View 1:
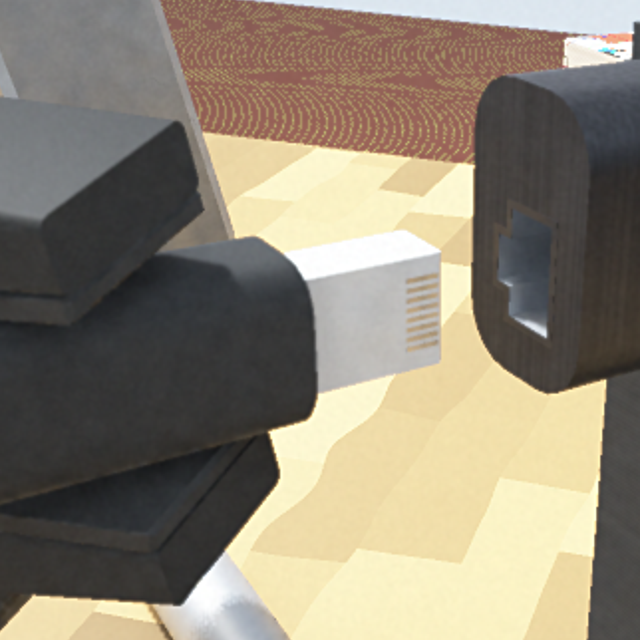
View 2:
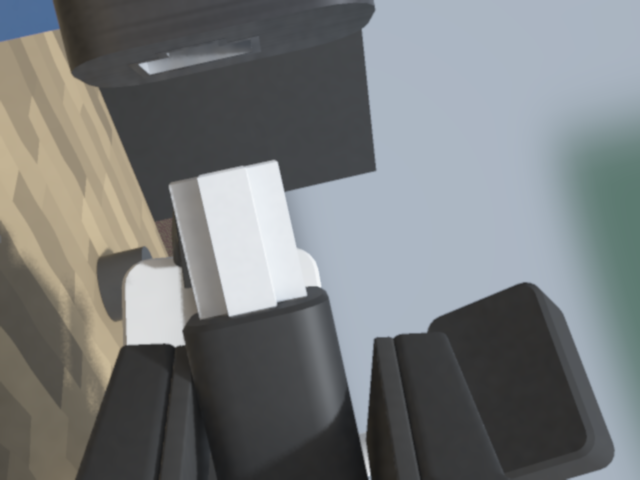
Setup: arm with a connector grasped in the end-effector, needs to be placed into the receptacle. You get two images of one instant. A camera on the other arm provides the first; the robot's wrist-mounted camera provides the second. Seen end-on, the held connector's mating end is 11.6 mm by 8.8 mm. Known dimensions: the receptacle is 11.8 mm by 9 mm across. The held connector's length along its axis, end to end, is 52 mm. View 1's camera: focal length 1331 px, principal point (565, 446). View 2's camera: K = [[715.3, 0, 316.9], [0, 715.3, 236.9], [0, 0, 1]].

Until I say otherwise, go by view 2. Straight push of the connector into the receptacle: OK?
Yes. It's lined up and straight, so guide it straight in.
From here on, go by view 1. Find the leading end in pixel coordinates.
(424, 296)
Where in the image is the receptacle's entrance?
(529, 273)
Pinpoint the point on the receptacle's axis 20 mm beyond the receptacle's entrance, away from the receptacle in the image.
(358, 311)
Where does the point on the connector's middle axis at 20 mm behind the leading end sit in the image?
(232, 339)
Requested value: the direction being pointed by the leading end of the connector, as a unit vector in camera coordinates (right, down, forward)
[0.80, -0.25, 0.54]
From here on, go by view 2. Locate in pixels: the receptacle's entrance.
(198, 57)
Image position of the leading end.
(225, 172)
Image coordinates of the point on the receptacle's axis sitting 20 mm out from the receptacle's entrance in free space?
(240, 237)
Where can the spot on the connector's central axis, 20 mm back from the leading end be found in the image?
(265, 348)
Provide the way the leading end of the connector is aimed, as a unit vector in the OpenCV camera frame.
[-0.21, -0.97, -0.07]
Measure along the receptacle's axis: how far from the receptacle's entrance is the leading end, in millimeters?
12.6 mm
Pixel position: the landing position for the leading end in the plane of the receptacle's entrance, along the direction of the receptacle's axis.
(197, 57)
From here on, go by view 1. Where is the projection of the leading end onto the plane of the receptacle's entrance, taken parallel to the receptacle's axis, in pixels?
(529, 273)
